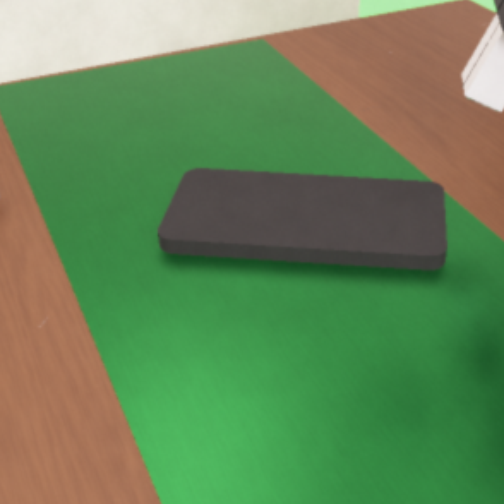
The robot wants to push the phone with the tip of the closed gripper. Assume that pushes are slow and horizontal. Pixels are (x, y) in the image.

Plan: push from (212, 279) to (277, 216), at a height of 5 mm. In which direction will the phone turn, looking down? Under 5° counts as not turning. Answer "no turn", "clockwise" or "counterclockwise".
clockwise
